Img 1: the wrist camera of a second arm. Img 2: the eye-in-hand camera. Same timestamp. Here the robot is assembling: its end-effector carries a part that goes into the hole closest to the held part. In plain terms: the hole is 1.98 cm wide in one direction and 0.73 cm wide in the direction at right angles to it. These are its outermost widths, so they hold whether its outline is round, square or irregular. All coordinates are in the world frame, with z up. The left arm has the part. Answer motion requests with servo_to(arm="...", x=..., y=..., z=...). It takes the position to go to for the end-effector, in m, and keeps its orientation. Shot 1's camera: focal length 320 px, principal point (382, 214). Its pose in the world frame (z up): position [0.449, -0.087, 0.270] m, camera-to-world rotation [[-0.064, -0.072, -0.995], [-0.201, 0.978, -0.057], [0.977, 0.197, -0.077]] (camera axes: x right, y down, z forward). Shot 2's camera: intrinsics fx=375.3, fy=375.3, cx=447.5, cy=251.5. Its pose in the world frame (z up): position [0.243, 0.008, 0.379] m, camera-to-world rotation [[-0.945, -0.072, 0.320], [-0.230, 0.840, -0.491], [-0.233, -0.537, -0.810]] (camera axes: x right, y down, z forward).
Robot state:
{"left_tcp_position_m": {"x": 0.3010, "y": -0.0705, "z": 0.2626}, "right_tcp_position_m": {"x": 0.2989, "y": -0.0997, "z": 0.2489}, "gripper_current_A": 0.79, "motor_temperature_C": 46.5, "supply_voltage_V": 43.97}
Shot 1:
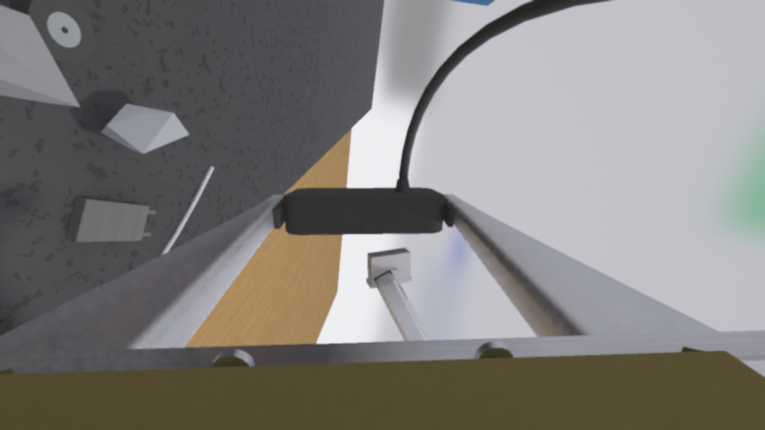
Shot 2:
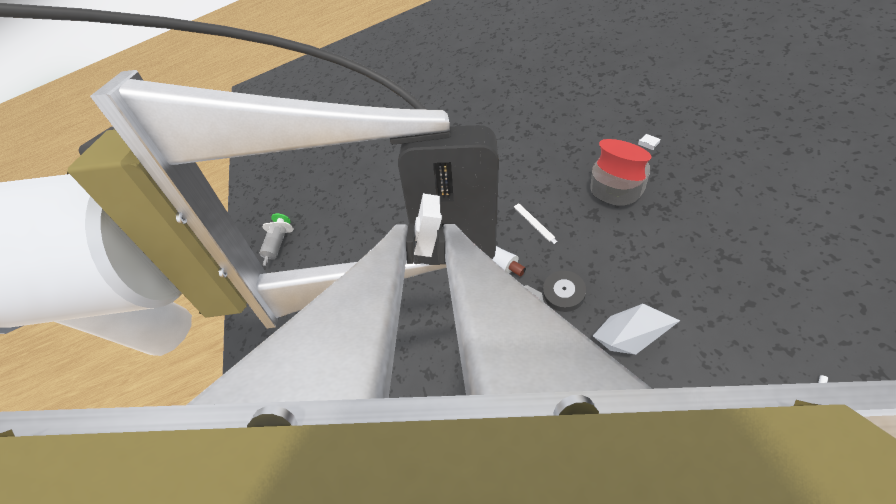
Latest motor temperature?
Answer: 46.5 C

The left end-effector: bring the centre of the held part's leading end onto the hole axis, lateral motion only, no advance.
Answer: servo_to(arm="left", x=0.2933, y=-0.0735, z=0.2680)

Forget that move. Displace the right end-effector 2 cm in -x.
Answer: servo_to(arm="right", x=0.2789, y=-0.0997, z=0.2489)
